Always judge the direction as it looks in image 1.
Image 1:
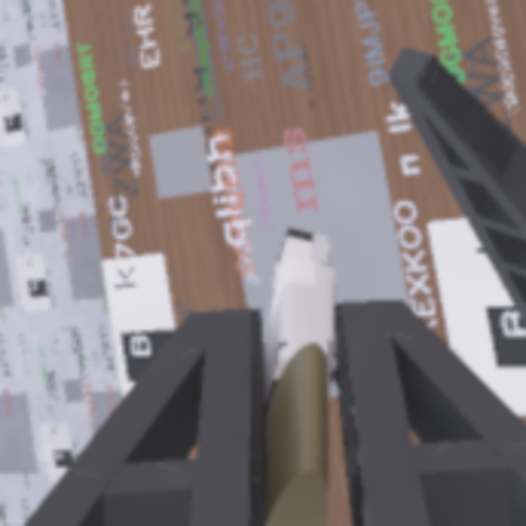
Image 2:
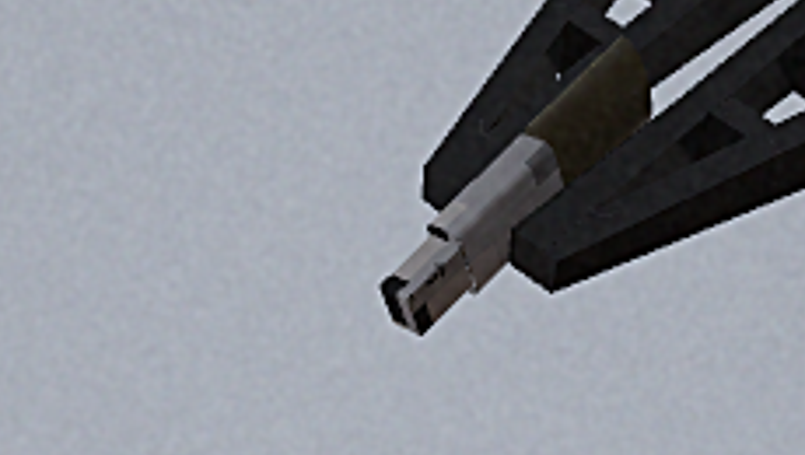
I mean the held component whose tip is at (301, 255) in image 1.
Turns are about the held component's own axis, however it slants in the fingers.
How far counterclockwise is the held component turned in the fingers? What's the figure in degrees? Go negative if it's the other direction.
-17
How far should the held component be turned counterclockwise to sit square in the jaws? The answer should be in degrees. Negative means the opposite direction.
17
